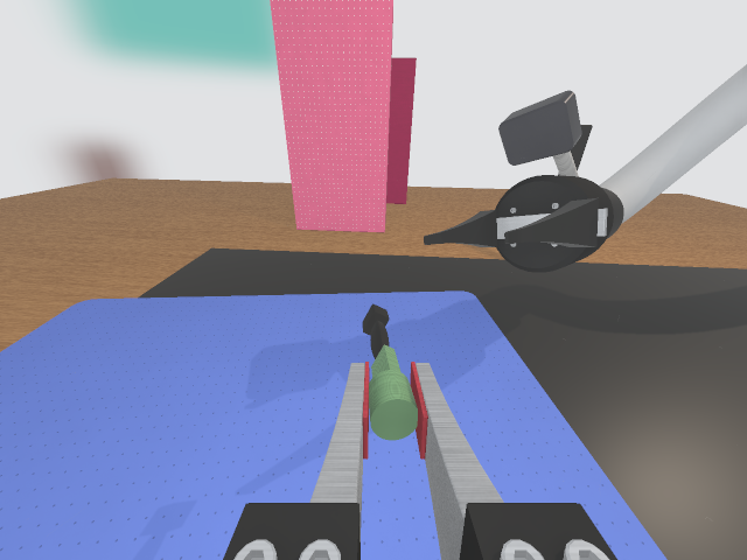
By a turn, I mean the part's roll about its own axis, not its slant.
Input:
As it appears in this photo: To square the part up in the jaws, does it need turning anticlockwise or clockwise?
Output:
Anticlockwise
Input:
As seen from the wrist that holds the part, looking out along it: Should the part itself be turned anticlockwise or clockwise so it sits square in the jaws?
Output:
Anticlockwise
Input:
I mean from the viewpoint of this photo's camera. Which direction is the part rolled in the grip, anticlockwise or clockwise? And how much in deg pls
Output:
27.6° clockwise
